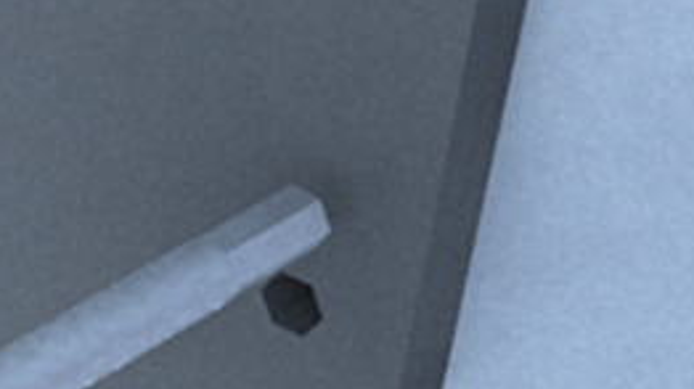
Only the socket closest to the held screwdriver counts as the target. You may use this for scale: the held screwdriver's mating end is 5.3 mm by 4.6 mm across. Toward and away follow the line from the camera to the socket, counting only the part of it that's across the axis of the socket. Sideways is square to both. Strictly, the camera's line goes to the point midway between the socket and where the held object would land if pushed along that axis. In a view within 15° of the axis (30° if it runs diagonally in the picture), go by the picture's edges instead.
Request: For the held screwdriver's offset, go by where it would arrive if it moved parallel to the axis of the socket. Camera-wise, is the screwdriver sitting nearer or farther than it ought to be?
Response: nearer

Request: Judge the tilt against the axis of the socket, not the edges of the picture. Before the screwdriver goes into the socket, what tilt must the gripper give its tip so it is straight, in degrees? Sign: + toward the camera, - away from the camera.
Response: -8.7°

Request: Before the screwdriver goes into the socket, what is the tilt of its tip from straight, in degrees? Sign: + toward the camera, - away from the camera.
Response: +8.7°

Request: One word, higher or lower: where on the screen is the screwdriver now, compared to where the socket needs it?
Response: higher
